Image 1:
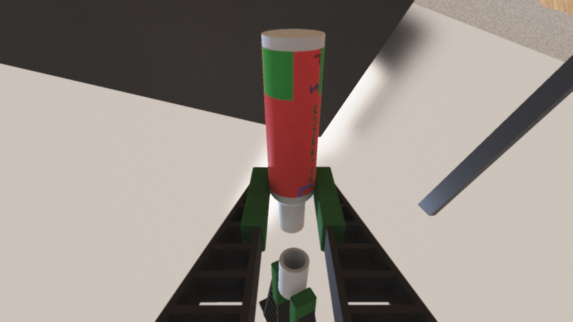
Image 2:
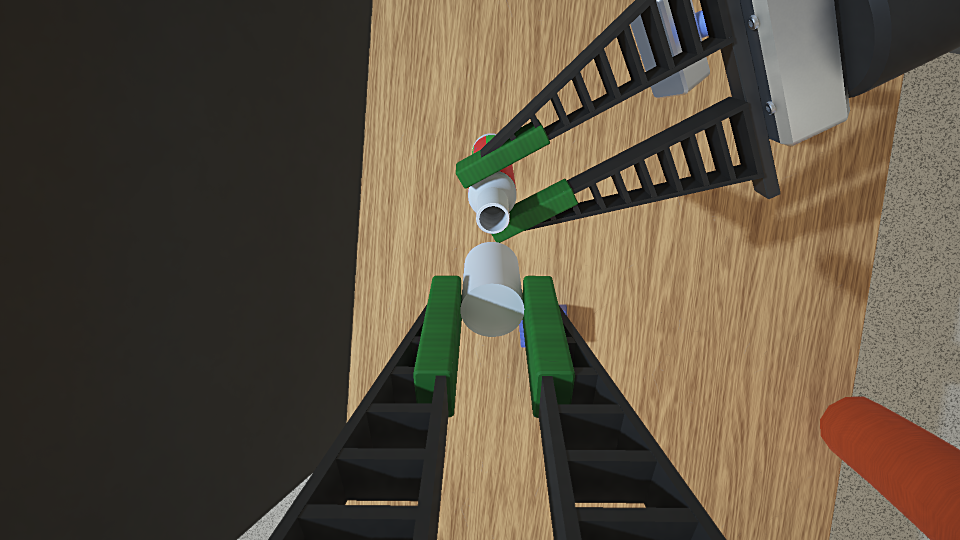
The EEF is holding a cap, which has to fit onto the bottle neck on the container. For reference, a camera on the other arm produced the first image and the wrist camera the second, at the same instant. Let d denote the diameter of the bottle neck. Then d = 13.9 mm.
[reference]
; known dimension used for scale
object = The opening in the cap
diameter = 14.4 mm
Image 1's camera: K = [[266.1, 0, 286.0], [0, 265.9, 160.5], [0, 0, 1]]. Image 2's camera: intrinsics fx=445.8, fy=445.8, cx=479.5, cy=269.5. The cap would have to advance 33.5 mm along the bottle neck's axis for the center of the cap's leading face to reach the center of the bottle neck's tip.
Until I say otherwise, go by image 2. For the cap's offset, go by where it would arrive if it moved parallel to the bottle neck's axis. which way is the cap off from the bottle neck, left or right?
left
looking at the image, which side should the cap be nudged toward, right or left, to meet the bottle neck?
right
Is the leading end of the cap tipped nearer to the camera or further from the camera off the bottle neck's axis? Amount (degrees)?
2 degrees further
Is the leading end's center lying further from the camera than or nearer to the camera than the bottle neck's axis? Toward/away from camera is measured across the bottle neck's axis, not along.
further
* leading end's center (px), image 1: (294, 259)
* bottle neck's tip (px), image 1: (291, 223)
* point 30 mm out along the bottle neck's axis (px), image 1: (291, 258)
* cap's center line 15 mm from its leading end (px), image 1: (293, 274)
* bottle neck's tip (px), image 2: (492, 218)
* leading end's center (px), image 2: (491, 265)
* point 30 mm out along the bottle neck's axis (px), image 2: (493, 254)
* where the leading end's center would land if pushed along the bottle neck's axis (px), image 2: (490, 225)
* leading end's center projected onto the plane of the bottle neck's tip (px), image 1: (295, 221)
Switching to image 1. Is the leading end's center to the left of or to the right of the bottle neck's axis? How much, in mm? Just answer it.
2 mm right
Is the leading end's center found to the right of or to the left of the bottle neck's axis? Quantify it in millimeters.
2 mm right
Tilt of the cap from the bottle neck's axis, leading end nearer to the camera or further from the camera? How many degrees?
1 degree further
